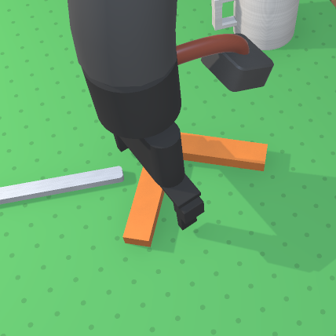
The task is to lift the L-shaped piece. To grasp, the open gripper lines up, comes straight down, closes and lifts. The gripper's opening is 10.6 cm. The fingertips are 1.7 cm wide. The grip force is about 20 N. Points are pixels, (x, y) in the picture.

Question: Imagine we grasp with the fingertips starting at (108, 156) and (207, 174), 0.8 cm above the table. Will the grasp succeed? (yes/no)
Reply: yes
